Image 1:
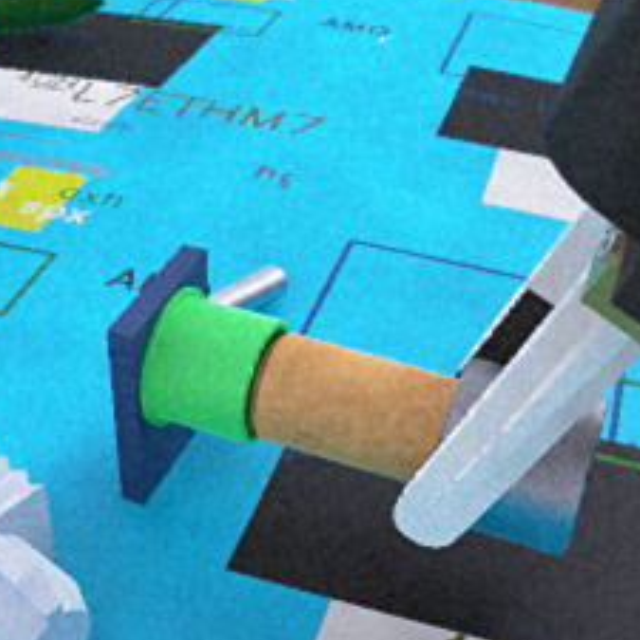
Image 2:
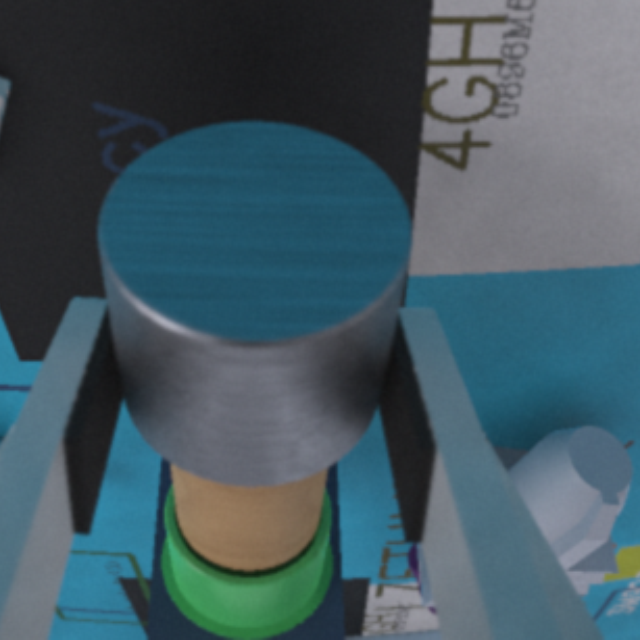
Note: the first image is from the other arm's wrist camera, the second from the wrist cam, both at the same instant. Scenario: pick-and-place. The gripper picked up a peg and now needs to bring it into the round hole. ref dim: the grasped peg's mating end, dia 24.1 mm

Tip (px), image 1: [268, 383]
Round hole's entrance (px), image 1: [267, 383]
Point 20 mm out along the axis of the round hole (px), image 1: [353, 408]
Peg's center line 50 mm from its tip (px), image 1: [489, 447]
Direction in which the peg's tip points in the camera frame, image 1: [-0.91, -0.28, 0.30]
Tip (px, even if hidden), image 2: [248, 510]
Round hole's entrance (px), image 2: [248, 511]
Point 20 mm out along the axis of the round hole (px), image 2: [249, 454]
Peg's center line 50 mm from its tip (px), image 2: [252, 337]
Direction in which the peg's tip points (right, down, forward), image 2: [-0.05, 0.78, 0.63]
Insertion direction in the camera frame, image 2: [-0.05, 0.78, 0.63]
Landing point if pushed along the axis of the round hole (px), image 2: [248, 511]
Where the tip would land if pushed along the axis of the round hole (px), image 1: [267, 383]

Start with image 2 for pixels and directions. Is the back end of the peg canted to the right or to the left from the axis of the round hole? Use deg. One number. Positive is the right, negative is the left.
0

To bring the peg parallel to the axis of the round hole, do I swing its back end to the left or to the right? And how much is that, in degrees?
0°
